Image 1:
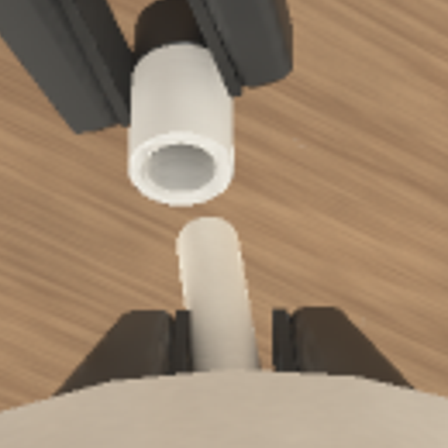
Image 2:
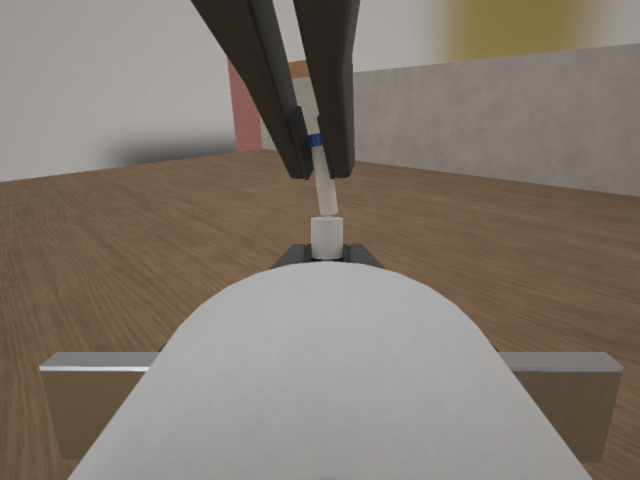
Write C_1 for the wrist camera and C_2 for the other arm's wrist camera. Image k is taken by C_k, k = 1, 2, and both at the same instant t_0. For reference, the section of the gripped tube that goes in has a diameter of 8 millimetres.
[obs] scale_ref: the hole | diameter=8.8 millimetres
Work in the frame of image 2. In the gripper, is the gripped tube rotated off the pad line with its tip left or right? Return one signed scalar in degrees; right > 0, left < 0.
6
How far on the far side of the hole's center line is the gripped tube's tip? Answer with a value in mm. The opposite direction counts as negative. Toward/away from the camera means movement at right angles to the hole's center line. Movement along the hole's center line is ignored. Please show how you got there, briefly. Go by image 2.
Image 2: tip at [329, 214], hole at [326, 217]
Image 1: tip at [206, 236], hole at [181, 172]
Let g be the gap along the axis, d the offset away from image 2's camera, and s the offset to the right in image 2
s ≈ 1.1 mm
In image 2 it looks 1.6 mm out along the axis: 1.0 g + 0.08 d = 1.6
In image 1 it looks 8.4 mm out along the axis: 0.73 g + 0.64 d + 0.25 s = 8.4
Solving: g = 0.6 mm, d = 12.0 mm
So: 12.0
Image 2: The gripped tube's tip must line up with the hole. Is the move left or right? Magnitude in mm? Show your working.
Tip at [329, 214], hole at [326, 217]
Gap along the axis ≈ 0.7 mm
Pushed straight in, it lands at [329, 215]
Its miss has a component of 2.5 px right
Scale that way ≈ 2.33 px/mm
Offset = 2.5 / 2.33 = 1.1 mm
So: Left, 1.1 mm
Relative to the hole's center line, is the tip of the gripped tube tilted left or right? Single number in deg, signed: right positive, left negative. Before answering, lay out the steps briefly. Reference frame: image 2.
Tip at [329, 214]
30 mm back along its center line: [320, 145]
If it were straight, that would be at [329, 145]
The difference has a component of 9.0 px left
At about 2.32 px/mm, that's 9.0 / 2.32 = 3.9 mm
Its tail end leans asin(3.9 / 30) = 7° that way, so its tip points right
So: 7
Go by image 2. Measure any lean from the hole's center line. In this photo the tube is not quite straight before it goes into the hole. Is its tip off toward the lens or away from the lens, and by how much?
Away from the lens, 3°
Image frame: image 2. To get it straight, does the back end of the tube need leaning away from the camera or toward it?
Away from the camera
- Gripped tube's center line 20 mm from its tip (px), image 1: [224, 352]
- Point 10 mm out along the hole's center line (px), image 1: [180, 233]
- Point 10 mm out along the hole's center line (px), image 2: [326, 193]
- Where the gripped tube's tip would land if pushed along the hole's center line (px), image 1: [206, 233]
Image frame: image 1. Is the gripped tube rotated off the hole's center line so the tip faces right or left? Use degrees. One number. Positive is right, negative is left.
-6
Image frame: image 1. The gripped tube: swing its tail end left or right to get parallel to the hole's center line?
Left
